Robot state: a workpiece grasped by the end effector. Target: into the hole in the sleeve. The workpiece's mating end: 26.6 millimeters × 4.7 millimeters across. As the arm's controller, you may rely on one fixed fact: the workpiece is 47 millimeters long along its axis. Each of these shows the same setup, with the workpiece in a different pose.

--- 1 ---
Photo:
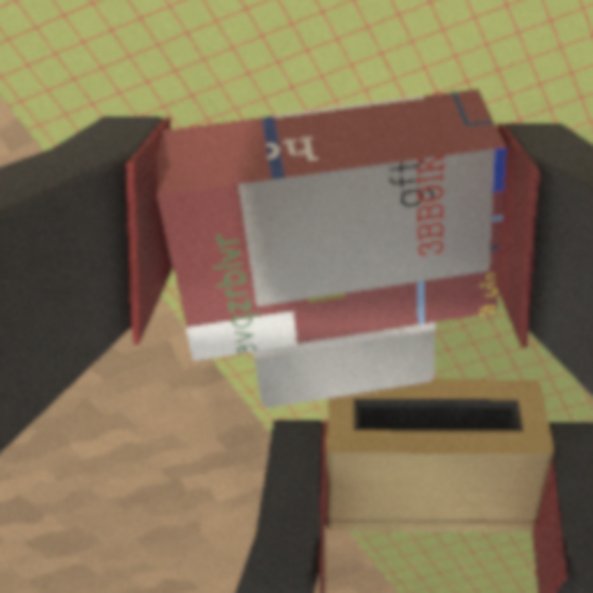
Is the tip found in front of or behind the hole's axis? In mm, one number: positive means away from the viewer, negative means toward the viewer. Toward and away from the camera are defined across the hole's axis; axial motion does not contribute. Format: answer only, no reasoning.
-10.3
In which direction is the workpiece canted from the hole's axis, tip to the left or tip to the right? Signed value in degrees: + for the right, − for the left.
4
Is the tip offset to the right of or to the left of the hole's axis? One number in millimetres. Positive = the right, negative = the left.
-15.1
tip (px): [346, 383]
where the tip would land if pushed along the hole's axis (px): [344, 457]

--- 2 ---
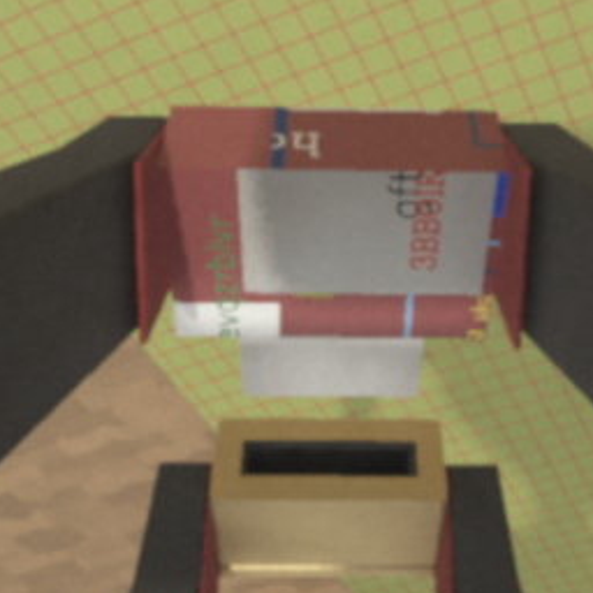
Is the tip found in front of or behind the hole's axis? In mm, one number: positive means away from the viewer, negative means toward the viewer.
-0.1
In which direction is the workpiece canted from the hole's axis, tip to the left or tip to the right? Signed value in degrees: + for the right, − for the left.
0
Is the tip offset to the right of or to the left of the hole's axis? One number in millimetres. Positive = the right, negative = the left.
0.0
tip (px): [330, 384]
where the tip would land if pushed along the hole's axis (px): [329, 458]

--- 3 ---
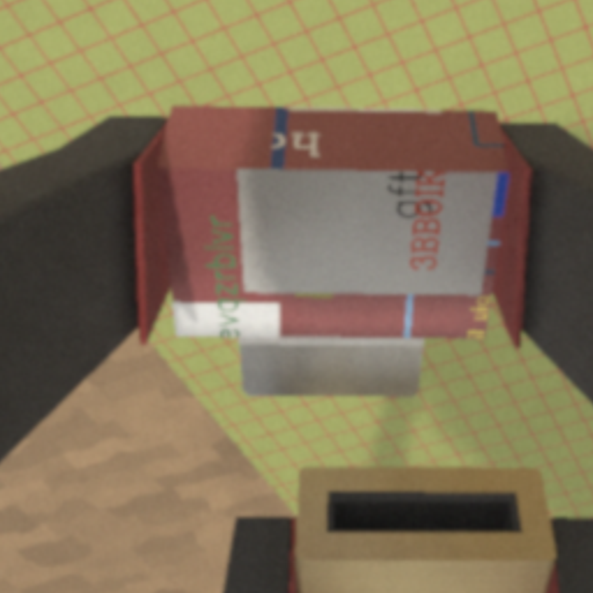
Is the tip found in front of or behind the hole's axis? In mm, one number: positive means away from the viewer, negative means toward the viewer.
13.3
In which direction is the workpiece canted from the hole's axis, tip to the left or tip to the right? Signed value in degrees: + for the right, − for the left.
0
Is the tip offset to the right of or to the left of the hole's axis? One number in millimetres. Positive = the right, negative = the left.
-15.2
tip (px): [330, 384]
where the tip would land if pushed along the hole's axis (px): [330, 433]

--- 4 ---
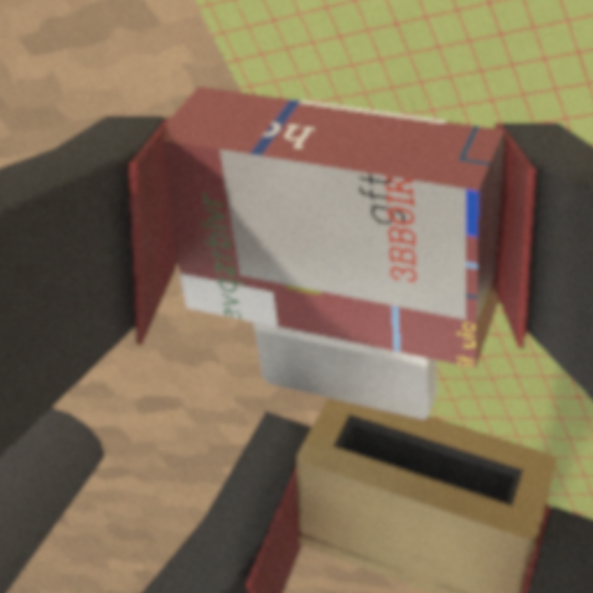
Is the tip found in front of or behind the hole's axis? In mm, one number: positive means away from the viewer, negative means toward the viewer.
3.5
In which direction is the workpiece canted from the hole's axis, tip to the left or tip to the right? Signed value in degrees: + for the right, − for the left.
5
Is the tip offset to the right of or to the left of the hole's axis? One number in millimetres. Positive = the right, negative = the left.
-12.8
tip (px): [349, 390]
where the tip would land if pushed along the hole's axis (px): [347, 433]

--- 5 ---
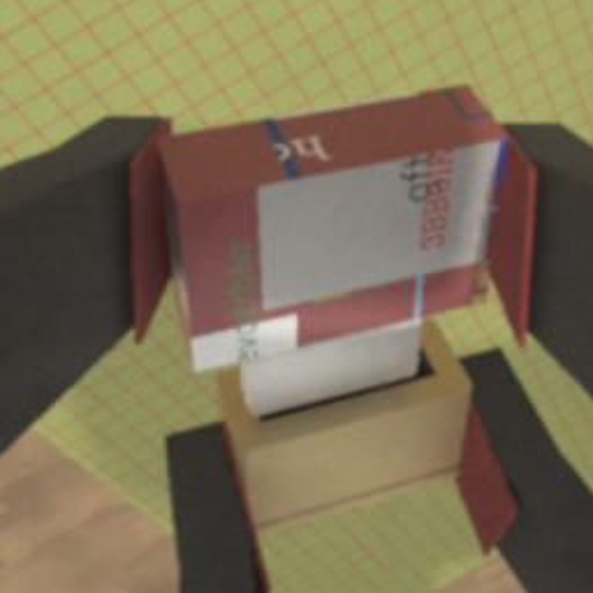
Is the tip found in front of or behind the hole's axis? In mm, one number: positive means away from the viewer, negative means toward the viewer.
-2.7
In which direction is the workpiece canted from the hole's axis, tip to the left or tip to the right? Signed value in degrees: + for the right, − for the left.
0
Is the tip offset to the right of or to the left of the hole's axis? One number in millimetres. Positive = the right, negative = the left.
-2.0
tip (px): [330, 384]
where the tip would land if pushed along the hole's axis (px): [330, 394]

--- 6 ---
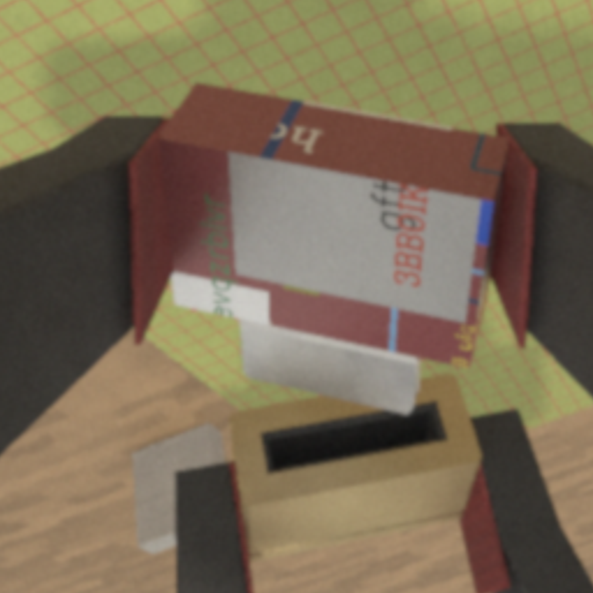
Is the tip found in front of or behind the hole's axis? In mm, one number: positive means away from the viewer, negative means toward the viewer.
3.6
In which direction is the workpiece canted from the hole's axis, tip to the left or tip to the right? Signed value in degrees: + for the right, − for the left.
2
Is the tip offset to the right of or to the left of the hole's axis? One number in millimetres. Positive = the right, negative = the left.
-4.4
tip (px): [330, 384]
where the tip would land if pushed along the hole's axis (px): [328, 413]
